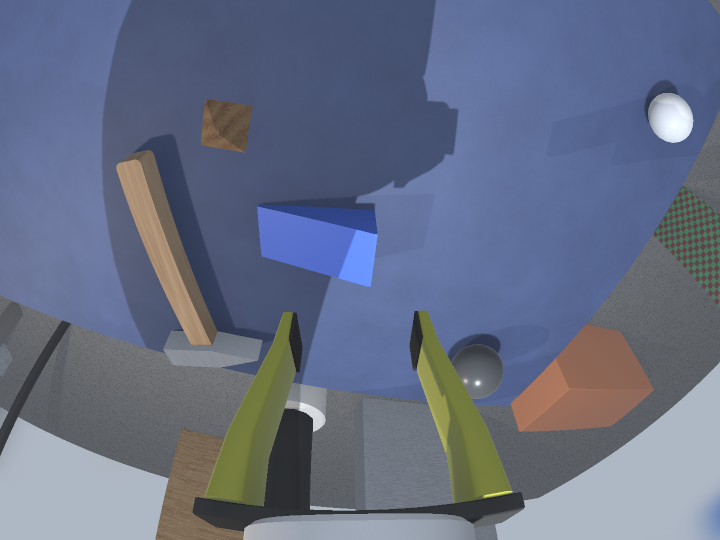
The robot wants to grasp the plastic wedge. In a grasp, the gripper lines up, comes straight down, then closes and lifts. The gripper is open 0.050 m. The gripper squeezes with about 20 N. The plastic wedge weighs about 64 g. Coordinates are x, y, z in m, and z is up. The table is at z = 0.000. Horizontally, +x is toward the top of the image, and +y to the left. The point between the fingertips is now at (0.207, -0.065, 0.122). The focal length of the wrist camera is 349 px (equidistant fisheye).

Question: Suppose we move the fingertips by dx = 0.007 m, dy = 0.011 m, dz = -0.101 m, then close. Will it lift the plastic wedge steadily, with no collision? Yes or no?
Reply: No

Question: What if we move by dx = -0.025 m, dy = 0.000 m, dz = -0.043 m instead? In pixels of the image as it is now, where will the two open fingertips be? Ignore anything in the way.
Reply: (312, 304) and (398, 303)

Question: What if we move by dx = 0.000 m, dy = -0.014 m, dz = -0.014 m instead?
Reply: (332, 308) and (436, 306)

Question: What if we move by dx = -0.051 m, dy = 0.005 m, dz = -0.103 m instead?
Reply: (315, 276) and (380, 275)

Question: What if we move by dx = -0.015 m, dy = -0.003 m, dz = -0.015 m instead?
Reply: (311, 329) and (410, 328)
